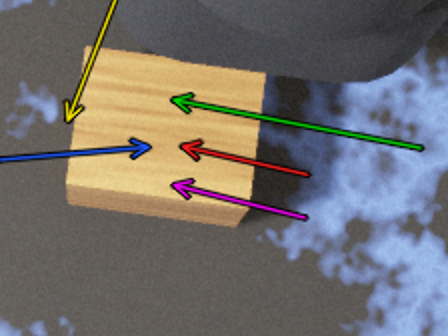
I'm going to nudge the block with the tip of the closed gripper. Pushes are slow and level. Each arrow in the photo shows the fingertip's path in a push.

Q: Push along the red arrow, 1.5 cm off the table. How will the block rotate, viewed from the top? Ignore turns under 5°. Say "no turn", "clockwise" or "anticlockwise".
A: no turn
